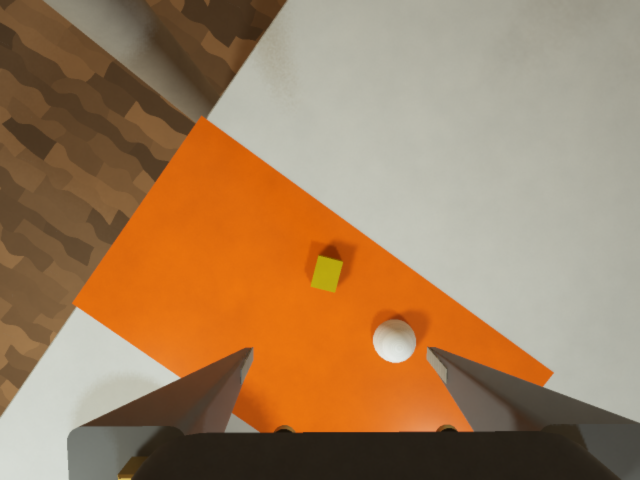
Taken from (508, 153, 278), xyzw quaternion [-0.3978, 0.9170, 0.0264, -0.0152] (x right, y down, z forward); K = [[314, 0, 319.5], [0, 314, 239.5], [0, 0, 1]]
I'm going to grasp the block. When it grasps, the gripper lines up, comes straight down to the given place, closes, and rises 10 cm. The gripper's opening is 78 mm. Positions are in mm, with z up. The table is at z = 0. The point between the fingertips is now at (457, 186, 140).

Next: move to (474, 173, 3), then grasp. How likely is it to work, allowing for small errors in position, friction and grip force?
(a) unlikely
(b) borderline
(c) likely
c

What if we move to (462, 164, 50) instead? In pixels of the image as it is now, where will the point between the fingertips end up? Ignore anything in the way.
(349, 276)

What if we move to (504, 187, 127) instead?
(271, 273)

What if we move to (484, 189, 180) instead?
(284, 352)

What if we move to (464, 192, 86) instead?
(320, 315)
